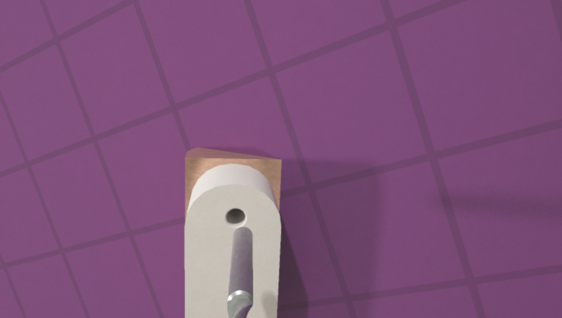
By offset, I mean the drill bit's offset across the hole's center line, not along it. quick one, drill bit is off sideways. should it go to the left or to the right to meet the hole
to the left
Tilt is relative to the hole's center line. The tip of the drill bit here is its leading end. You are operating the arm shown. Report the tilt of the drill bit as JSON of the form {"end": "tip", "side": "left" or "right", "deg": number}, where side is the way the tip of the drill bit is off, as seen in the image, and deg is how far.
{"end": "tip", "side": "right", "deg": 2}
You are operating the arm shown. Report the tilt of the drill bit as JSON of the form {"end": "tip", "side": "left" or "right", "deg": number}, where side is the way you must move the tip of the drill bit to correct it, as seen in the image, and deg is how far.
{"end": "tip", "side": "left", "deg": 2}
